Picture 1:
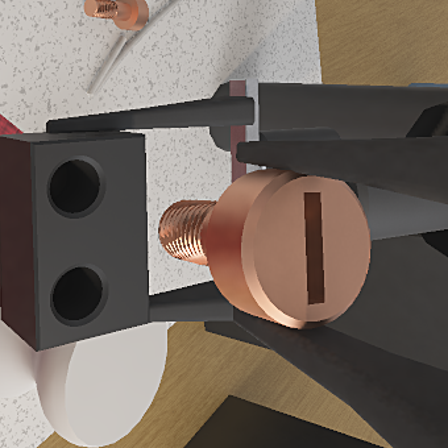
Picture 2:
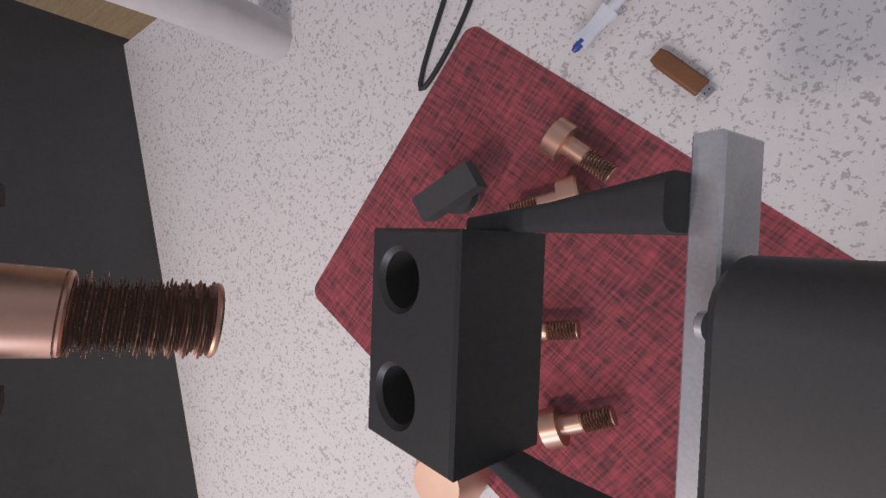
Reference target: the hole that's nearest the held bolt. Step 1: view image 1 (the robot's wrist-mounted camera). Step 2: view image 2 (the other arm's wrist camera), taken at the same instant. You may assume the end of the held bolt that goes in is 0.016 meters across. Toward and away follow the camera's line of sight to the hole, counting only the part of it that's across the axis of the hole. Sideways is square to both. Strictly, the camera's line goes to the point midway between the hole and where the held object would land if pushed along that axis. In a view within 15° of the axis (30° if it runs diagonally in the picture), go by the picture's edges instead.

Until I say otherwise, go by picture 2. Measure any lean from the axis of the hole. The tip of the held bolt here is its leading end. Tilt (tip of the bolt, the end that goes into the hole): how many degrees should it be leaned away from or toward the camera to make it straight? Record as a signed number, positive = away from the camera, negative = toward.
5°
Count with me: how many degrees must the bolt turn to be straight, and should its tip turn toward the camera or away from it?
5 degrees, away from the camera.
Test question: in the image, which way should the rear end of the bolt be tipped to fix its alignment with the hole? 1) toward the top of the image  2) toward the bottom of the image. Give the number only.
2
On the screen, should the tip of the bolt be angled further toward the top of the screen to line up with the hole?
Yes
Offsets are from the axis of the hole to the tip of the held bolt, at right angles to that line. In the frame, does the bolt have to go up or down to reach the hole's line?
It has to go up in the frame.
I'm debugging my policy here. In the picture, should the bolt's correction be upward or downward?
Upward
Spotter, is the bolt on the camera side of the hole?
Yes
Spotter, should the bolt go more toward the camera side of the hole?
No
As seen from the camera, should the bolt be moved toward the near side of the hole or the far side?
far
